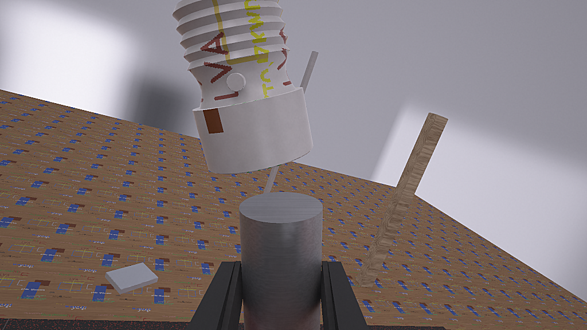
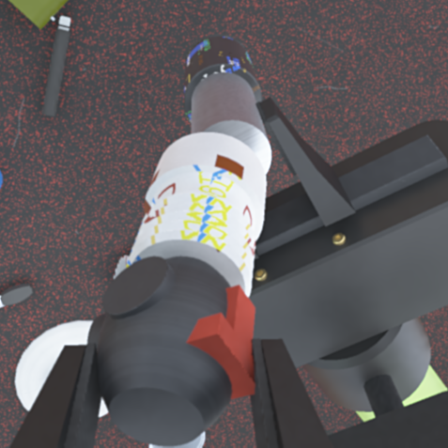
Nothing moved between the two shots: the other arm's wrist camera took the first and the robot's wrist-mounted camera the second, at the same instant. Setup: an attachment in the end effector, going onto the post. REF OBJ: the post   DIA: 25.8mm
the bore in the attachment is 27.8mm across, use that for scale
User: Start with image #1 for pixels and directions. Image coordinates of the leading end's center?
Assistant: (261, 156)
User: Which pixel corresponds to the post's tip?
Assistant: (281, 205)
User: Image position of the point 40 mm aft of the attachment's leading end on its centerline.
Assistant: (229, 17)
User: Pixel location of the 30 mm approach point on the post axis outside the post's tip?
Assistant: (280, 107)
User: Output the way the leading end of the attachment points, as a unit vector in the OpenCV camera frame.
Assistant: [0.19, 0.94, 0.27]
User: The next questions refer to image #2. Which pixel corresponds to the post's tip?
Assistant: (231, 158)
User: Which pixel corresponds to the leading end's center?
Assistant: (211, 180)
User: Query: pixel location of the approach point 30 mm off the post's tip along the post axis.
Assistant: (237, 203)
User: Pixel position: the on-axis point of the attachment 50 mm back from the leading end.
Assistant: (182, 302)
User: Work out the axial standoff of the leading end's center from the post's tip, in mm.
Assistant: 15.0 mm
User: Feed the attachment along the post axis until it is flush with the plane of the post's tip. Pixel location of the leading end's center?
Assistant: (209, 158)
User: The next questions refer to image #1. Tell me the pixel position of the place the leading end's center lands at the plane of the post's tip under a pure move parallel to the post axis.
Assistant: (262, 202)
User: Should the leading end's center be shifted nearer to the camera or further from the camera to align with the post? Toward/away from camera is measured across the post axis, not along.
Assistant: nearer
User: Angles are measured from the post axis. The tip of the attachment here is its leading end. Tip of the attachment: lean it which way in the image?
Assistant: Left
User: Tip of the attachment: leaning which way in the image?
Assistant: Right
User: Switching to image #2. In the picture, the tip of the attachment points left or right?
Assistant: right
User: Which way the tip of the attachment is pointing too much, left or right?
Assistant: It points too much to the right.
